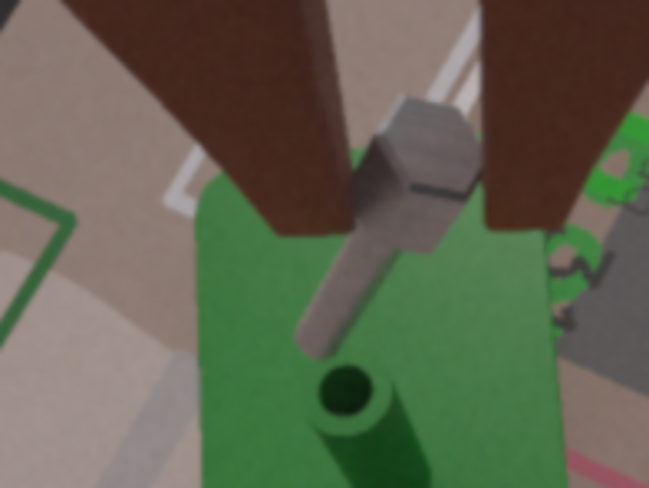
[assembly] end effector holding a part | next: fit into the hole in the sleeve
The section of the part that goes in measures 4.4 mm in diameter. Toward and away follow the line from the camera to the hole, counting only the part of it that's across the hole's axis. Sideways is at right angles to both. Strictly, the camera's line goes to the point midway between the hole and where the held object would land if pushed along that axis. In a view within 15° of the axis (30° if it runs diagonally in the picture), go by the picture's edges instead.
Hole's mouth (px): (345, 390)
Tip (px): (318, 339)
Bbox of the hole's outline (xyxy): [318, 364, 373, 417]
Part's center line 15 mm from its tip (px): (369, 254)
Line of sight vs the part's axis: 33°

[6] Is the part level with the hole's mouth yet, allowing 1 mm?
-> No
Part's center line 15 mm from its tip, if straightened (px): (272, 255)
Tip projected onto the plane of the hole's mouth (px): (345, 390)
